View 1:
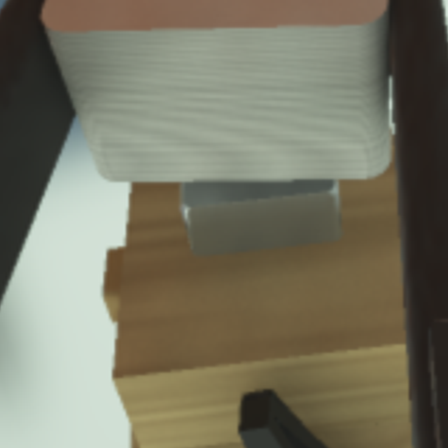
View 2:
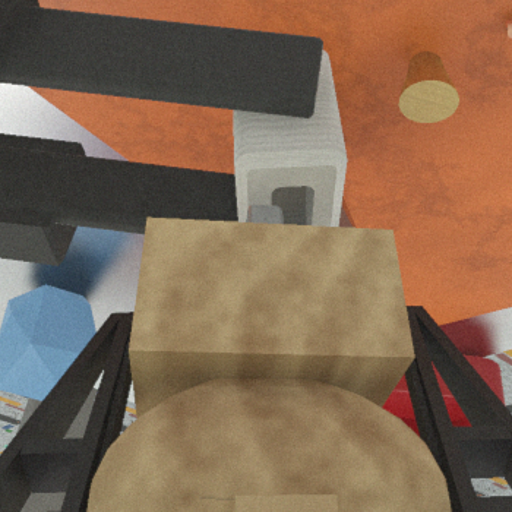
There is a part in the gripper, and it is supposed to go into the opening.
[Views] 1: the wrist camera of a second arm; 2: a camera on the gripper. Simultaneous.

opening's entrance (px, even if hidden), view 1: (251, 125)
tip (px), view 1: (258, 180)
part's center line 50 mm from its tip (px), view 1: (291, 376)
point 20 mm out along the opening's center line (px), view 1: (266, 213)
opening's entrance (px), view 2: (291, 223)
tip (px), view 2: (259, 237)
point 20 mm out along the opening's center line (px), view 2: (301, 323)
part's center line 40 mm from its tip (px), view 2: (260, 480)
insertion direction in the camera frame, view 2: [-0.08, -0.75, 0.66]
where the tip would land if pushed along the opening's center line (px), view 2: (258, 221)
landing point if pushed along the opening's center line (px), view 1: (255, 164)

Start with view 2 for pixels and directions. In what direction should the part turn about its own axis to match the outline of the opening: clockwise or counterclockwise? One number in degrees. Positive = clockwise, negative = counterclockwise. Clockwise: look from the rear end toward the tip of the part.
-7

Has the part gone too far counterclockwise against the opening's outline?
No

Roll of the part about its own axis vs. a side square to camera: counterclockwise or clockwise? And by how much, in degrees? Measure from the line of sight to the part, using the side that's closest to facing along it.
clockwise, 6°

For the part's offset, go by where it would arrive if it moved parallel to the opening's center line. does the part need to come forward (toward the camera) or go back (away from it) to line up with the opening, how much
back, 1 mm

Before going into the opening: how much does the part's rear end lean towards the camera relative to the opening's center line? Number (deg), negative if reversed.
0

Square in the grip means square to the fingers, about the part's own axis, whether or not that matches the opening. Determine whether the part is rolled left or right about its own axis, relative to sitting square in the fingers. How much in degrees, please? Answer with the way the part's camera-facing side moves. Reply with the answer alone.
right, 7°

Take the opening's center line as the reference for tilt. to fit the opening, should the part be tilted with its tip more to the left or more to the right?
left

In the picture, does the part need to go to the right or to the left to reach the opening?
It needs to go to the right.
